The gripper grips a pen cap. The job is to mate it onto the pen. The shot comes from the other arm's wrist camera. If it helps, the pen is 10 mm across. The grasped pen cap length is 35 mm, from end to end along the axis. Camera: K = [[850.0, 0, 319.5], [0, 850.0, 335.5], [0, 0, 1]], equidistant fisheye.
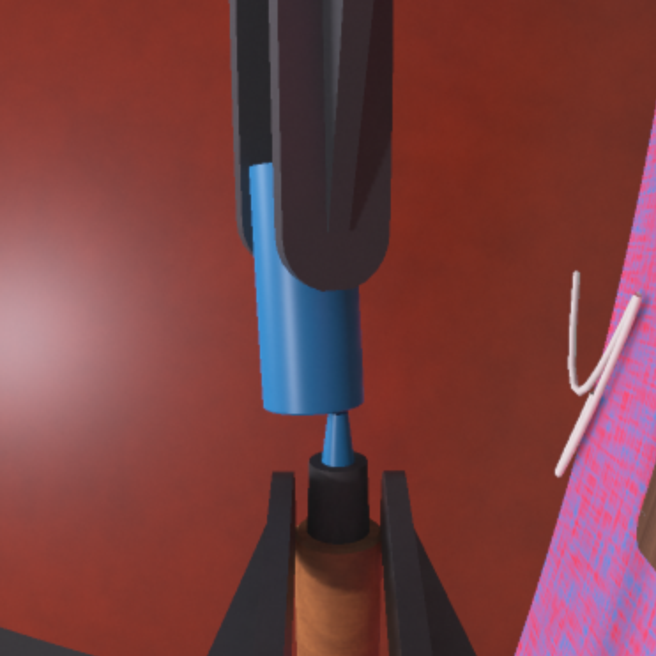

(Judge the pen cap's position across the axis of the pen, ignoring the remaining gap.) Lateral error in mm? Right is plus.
-3.6 mm

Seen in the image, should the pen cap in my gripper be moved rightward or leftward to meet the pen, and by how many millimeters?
Rightward, 3.6 mm

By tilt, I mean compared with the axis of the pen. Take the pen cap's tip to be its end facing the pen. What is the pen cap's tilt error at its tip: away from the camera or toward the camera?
The tip is off by 7.6° toward the camera.

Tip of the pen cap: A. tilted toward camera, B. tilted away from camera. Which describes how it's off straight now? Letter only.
A

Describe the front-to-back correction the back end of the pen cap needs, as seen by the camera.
Leaning toward the camera

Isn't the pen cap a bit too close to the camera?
Yes

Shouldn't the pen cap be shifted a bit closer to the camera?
No

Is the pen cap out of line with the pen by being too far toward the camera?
Yes

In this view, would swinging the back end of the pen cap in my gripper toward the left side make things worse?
Yes
